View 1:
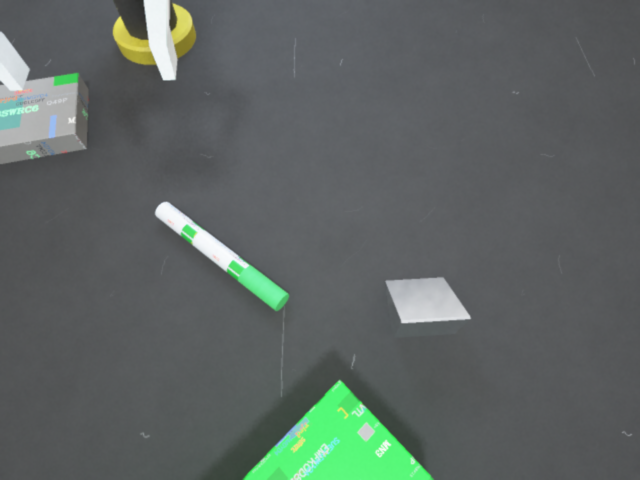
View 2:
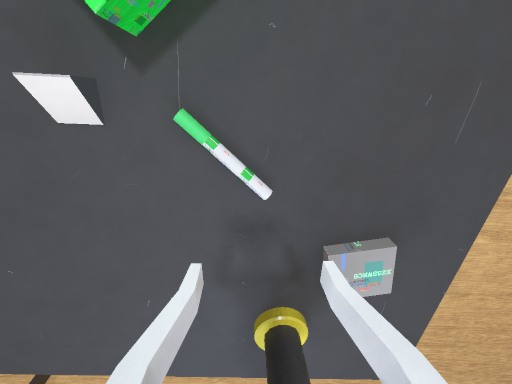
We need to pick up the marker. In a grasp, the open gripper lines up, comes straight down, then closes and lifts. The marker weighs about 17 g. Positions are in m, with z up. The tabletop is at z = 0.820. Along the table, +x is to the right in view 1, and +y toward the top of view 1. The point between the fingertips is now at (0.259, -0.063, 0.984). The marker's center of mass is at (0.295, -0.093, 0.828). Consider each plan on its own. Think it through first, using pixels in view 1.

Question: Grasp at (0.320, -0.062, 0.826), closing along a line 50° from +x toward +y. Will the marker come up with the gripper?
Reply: Open fingertips: (222, 251) and (280, 197)
Their height above the table: 0.006 m
Way in: a finger hits the marker at (223, 254).
Answer: No

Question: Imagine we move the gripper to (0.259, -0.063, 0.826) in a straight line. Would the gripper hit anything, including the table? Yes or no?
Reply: Path of the gripper's tip: (95, 74) to (182, 224)
Height above the table: 0.164 m to 0.006 m
Nothing is in the way.
Answer: No

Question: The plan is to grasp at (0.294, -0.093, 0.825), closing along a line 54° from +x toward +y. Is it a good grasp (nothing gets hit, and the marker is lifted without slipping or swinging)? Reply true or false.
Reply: Open fingertips: (188, 288) and (247, 225)
Their height above the table: 0.005 m
Way in: clear.
The fingers overlap it by 0.011 m from their tips.
Width at the pads: 0.015 m
Once gripped, the pads press on it head-on.
Weight: about 17 g
Center of mass: (219, 253), 0.001 m horizontally from the middle of where it's gripped
The pads can hold that.
Answer: true

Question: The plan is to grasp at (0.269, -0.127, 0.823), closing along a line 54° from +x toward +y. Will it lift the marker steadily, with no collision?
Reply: Open fingertips: (150, 330) and (215, 261)
Their height above the table: 0.003 m
Way in: a finger hits the marker at (222, 253).
Answer: No

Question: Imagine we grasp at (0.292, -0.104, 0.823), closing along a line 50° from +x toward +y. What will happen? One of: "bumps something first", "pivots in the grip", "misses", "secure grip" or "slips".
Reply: Open fingertips: (182, 300) and (246, 238)
Their height above the table: 0.003 m
Way in: clear.
The fingers overlap it by 0.013 m from their tips.
Width at the pads: 0.016 m
Once gripped, the pads press on it head-on.
Weight: about 17 g
Center of mass: (219, 253), 0.005 m horizontally from the middle of where it's gripped
The pads can hold that.
Answer: secure grip

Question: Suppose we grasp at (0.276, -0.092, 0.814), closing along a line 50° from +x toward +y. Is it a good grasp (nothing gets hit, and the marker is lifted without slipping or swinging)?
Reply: Open fingertips: (168, 290) and (231, 232)
Their height above the table: -0.006 m
Way in: a finger hits the table at (236, 234).
Answer: No.
